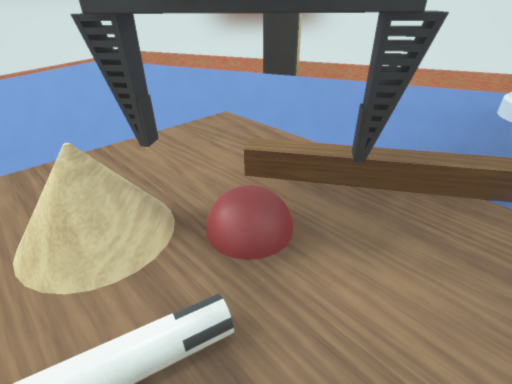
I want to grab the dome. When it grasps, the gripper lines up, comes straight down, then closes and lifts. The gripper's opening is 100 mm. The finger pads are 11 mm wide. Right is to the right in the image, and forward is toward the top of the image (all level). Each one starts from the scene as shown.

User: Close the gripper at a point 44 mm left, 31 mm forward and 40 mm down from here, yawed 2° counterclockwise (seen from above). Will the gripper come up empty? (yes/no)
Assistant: yes

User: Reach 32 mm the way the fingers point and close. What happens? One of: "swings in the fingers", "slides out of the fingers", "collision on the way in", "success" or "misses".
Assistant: slides out of the fingers

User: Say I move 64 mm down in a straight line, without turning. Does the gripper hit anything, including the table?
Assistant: Yes.

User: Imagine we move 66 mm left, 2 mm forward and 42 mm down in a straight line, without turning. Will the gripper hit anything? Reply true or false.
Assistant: true
